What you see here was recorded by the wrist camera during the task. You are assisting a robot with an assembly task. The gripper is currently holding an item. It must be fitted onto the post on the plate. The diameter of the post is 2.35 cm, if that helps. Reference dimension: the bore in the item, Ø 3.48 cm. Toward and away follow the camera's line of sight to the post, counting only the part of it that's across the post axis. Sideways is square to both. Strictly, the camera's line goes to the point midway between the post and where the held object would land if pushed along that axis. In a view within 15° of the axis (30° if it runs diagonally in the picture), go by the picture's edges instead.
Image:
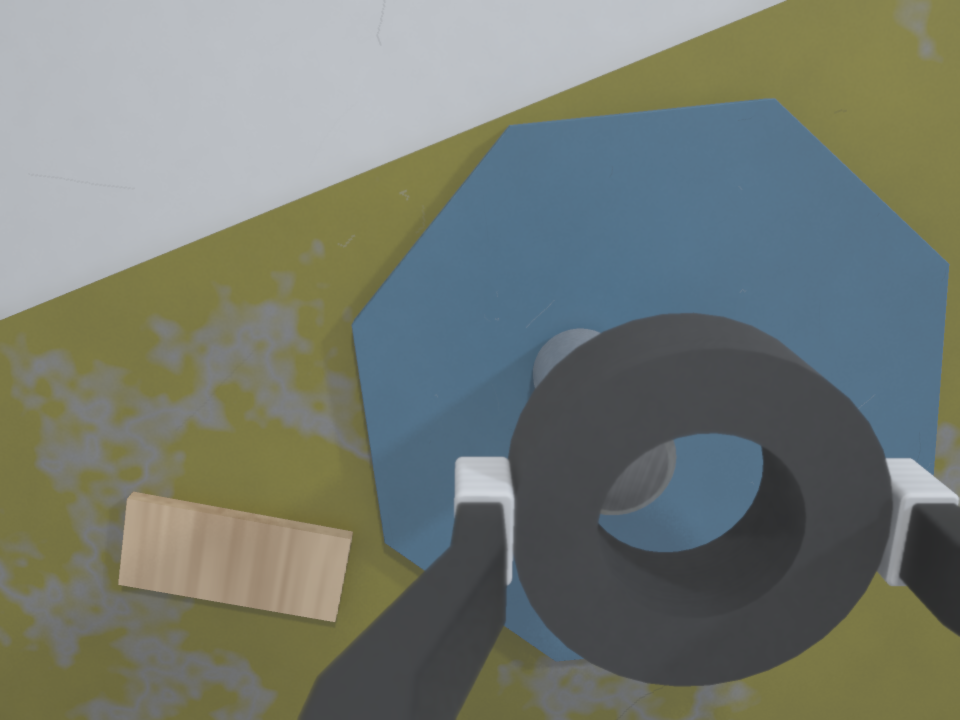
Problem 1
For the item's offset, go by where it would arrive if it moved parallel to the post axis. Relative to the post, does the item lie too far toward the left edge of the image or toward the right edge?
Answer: It lies too far toward the right edge.
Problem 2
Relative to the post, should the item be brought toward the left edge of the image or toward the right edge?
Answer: It should be brought toward the left edge.
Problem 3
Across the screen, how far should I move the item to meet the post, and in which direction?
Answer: 8.6 mm to the left
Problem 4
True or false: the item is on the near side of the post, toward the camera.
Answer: False
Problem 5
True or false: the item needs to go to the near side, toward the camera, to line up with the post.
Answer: True
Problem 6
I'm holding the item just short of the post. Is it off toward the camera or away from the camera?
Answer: It's off away from the camera.
